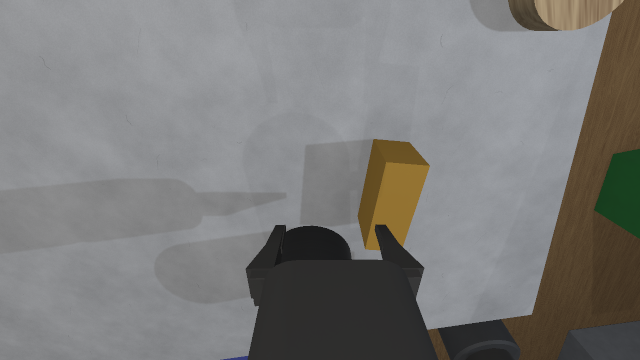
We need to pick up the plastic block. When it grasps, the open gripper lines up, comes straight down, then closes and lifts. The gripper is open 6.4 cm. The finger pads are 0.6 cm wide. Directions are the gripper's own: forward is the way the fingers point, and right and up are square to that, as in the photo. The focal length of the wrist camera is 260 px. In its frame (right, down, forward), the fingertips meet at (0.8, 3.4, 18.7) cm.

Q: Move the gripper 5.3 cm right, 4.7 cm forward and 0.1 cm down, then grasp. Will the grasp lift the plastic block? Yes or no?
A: Yes

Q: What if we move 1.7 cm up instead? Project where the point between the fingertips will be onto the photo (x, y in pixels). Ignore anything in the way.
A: (331, 208)

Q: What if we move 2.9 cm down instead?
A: (329, 256)

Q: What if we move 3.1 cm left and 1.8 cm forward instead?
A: (289, 212)
